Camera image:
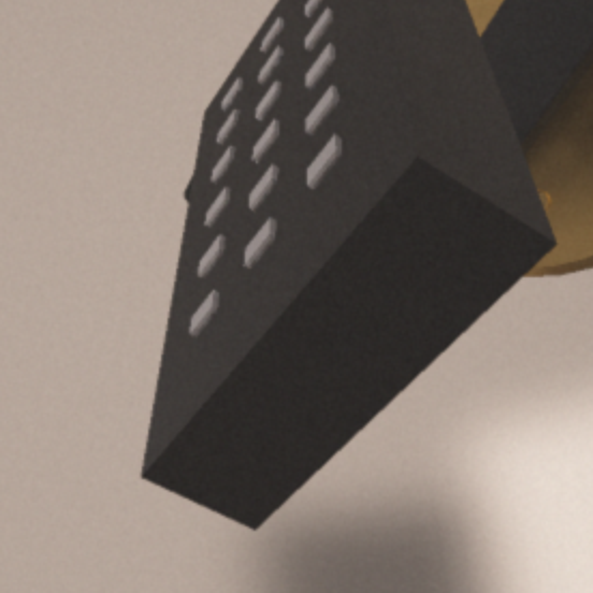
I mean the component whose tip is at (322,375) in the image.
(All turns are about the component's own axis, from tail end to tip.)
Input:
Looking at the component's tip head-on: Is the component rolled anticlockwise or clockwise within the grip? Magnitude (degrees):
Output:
clockwise, 8°
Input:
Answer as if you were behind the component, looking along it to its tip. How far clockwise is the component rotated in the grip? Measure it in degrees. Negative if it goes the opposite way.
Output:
-8
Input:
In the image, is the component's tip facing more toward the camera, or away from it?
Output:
toward
